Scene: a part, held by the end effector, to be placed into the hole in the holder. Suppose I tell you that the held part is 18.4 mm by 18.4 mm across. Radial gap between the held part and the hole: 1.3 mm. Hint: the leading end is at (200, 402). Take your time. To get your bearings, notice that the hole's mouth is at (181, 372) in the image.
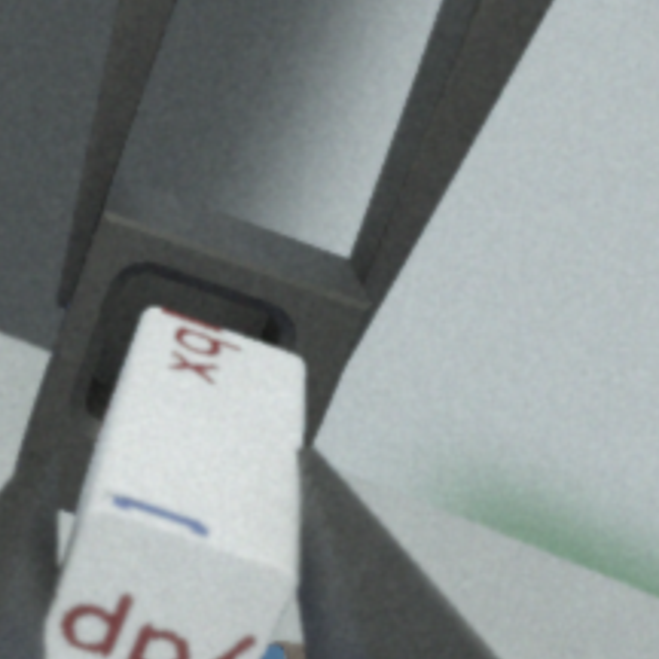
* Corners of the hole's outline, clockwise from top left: (131, 270), (287, 325), (230, 469), (78, 419)
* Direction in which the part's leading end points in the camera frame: [0.10, -0.49, 0.86]
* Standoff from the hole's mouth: 25.9 mm
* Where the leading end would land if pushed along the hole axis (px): (196, 335)

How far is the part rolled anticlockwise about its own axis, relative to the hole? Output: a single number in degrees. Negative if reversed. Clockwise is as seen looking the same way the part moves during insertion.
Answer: 0

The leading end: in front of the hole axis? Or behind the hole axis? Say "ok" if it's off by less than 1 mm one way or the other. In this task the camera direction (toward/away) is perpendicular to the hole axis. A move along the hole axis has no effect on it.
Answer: In front

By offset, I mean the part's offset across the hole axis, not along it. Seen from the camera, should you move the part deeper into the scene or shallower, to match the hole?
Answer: Deeper

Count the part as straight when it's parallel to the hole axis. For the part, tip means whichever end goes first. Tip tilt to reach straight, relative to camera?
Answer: 8° away from the camera.

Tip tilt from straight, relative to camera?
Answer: 8° toward the camera.

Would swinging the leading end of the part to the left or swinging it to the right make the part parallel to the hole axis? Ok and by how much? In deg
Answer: 6 deg left

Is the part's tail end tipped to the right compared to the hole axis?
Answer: No

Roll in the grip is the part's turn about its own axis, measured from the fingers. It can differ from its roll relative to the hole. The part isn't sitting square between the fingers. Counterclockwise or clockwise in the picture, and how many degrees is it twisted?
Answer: Clockwise, 19°

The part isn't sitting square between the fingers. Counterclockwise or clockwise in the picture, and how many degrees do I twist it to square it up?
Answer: Counterclockwise, 19°

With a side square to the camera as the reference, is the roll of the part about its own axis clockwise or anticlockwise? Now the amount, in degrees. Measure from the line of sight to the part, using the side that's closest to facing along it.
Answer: 11 deg clockwise
